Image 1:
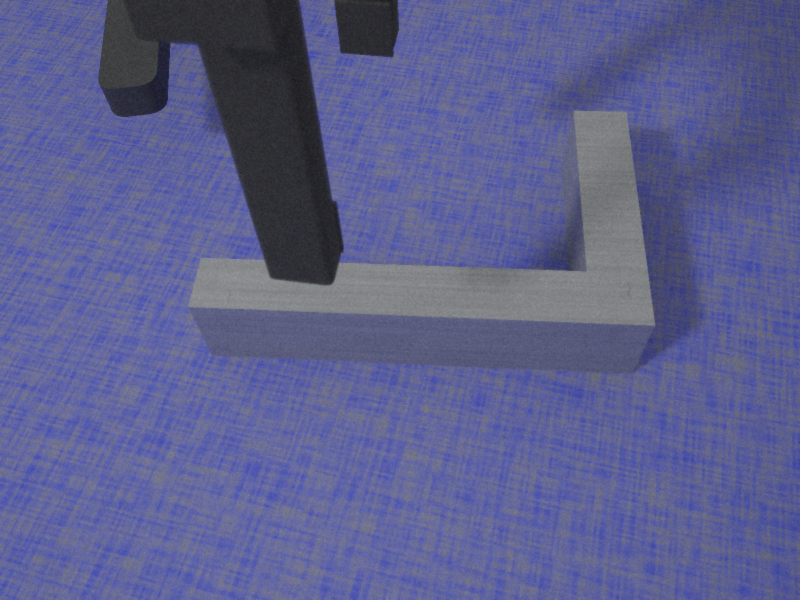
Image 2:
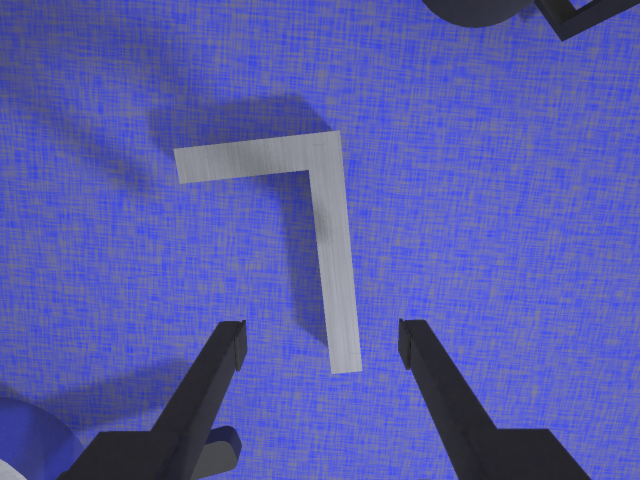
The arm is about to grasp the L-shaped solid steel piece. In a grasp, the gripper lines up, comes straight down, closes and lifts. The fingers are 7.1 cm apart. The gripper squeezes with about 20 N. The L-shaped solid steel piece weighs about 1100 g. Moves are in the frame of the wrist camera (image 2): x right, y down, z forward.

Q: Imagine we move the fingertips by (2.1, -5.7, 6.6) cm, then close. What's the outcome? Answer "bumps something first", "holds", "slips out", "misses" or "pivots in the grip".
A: holds
